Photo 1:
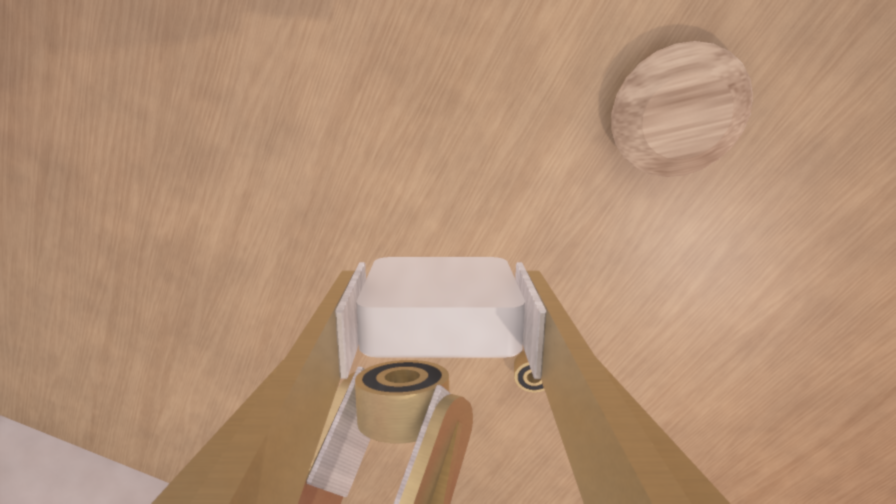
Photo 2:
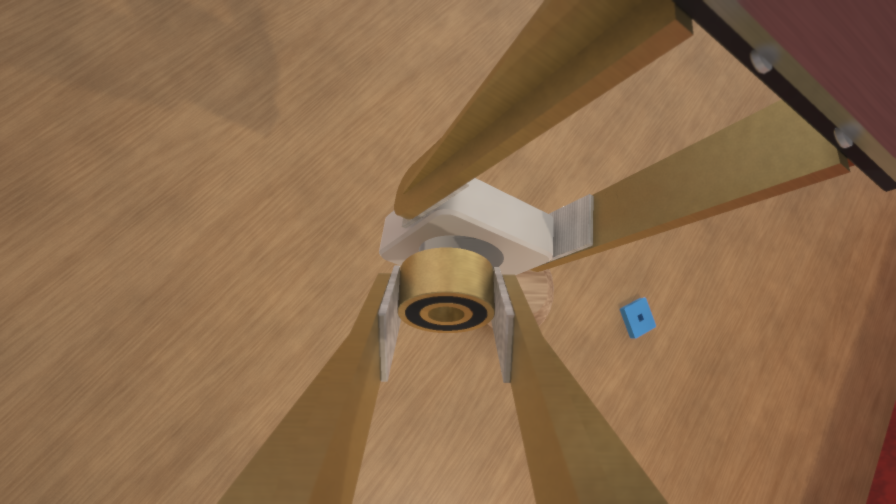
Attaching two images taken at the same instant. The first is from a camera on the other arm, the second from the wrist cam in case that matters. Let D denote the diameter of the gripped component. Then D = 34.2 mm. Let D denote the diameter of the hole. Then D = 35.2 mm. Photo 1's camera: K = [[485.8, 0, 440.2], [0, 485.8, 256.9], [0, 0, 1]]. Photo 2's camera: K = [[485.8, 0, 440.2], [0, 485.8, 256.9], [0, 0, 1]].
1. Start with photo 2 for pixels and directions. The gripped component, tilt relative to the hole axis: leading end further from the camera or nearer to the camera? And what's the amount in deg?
further, 6°
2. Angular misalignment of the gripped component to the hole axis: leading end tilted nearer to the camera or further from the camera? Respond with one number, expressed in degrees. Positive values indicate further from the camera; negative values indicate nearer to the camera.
6
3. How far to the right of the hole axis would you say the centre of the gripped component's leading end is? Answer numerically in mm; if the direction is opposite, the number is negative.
-4.8
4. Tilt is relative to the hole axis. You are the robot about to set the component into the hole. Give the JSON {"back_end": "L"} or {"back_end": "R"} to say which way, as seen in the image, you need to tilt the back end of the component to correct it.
{"back_end": "L"}
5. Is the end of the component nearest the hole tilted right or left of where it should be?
left
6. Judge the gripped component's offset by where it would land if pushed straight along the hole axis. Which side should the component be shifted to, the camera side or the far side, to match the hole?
The far side, 16.0 mm.
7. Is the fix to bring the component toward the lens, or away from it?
Away from the lens, 16.0 mm.
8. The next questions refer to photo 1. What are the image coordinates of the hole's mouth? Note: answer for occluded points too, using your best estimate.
(436, 325)
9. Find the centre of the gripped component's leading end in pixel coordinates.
(402, 376)
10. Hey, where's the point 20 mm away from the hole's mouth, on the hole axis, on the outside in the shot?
(436, 372)
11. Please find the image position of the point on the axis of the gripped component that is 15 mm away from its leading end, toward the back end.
(403, 414)
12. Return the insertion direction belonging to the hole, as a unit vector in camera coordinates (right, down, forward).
[0.00, -0.96, -0.28]
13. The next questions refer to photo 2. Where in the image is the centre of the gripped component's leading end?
(446, 272)
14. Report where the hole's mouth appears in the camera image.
(461, 255)
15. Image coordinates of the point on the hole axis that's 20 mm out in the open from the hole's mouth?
(455, 301)
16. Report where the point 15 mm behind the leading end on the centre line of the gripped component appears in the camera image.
(446, 309)
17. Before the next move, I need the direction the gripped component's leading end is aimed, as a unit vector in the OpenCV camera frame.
[0.02, -0.85, 0.52]
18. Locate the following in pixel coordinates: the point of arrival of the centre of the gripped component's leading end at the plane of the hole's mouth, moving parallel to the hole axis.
(451, 236)
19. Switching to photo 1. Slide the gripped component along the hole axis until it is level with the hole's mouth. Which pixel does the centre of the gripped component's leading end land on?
(401, 338)
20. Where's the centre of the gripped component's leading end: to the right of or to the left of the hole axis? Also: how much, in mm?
left, 13.0 mm
